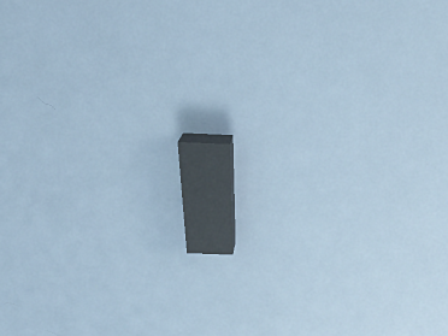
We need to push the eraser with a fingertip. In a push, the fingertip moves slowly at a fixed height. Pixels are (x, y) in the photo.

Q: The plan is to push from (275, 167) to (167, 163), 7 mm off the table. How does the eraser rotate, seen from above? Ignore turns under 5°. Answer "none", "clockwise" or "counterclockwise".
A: counterclockwise
